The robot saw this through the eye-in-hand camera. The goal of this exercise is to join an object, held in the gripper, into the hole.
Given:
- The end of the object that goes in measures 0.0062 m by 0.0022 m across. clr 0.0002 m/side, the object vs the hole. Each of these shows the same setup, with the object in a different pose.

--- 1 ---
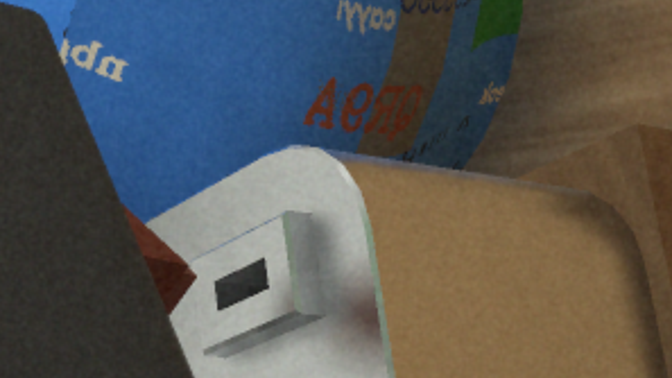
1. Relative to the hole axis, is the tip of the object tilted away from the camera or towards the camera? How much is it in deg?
Away, 21.5°

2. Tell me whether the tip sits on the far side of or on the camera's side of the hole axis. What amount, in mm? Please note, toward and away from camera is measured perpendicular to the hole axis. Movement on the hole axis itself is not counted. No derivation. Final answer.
Far side, 1 mm
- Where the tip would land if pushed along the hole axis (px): (230, 303)
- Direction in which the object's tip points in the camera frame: [0.64, 0.06, 0.77]

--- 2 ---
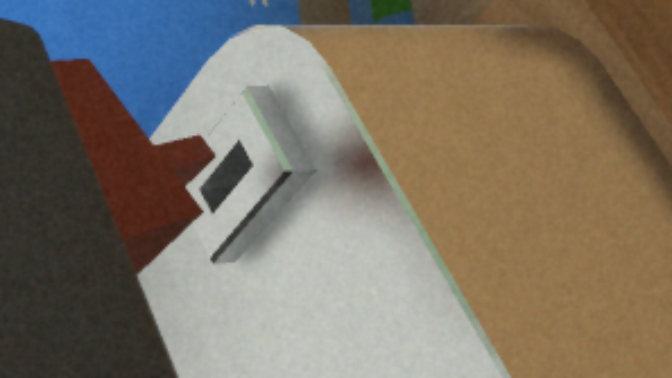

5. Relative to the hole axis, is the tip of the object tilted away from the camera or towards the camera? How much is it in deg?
Away, 18.6°

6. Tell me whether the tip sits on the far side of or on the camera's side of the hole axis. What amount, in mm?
Camera's side, 1 mm
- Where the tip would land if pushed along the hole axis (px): (235, 166)
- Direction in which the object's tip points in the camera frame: [0.66, -0.21, 0.72]

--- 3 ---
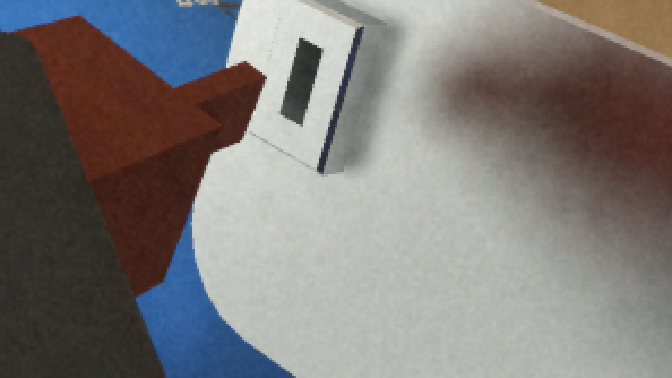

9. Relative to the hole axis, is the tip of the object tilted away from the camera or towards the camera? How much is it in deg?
Away, 4.3°

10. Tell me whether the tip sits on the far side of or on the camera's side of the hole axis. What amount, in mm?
Camera's side, 2 mm
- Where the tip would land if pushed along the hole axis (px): (320, 92)
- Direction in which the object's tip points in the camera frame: [0.76, -0.34, 0.56]
